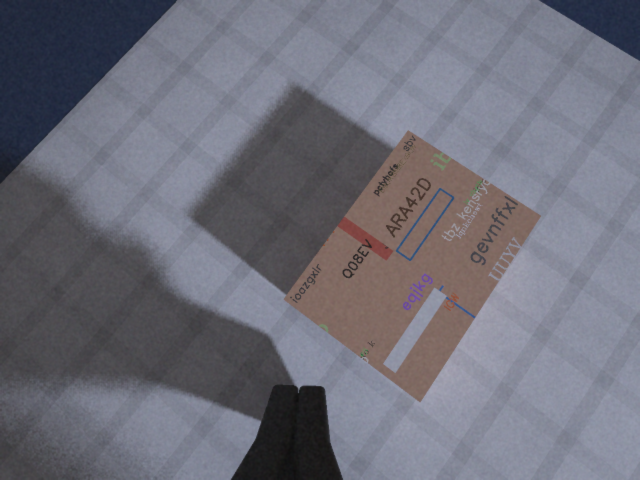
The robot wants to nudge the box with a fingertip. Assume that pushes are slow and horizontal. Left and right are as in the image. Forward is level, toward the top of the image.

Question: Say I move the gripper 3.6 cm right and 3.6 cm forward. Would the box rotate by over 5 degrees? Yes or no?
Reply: Yes

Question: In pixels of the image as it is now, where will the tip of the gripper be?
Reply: (394, 309)

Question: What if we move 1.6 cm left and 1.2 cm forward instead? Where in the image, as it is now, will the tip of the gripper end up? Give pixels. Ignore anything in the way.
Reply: (255, 375)
